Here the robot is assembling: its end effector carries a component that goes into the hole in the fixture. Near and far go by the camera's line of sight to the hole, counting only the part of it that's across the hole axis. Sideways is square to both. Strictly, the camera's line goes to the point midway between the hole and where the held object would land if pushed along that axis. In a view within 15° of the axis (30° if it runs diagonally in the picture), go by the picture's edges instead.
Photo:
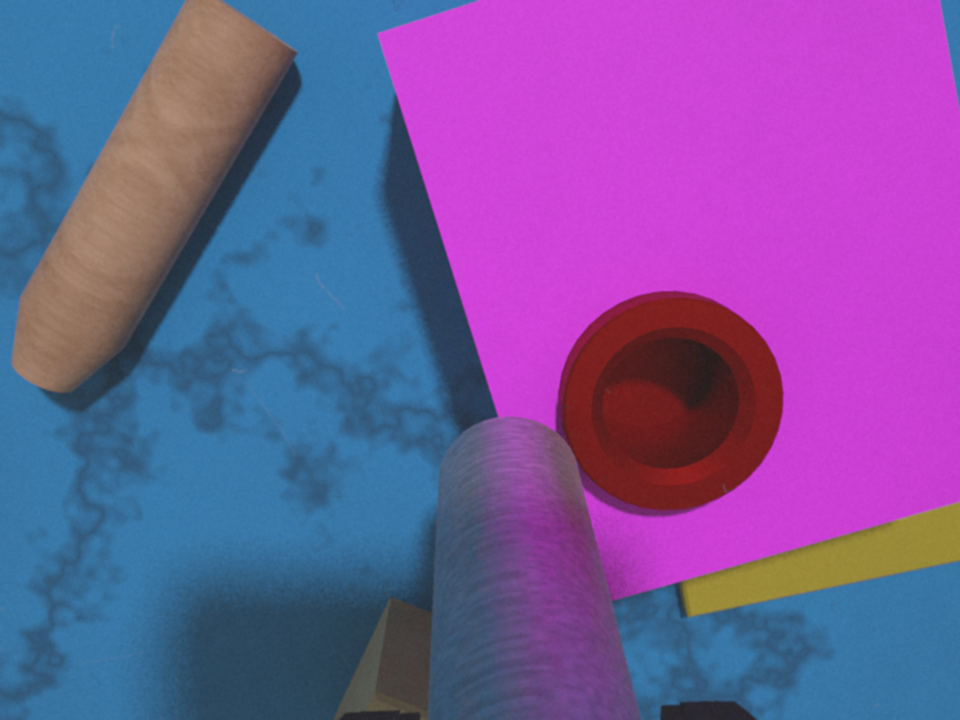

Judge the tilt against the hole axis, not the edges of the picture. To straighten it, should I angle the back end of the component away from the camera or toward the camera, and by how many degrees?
Toward the camera, 7 degrees

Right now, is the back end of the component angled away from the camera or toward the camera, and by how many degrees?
Away from the camera, 7 degrees

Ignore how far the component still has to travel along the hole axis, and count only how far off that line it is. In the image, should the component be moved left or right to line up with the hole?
Right

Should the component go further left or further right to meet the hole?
right

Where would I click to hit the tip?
x=508, y=480

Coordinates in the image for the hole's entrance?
x=673, y=407

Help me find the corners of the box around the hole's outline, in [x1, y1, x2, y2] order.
[605, 340, 742, 472]

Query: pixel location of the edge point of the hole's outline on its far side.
x=696, y=468

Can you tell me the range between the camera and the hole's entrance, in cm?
12.7 cm

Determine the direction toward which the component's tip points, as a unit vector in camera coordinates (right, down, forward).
[-0.02, -0.36, 0.93]

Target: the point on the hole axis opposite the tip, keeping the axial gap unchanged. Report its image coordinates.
x=684, y=421

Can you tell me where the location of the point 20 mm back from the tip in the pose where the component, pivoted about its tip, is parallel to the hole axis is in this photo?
x=516, y=546

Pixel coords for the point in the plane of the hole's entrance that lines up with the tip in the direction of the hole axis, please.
x=506, y=464
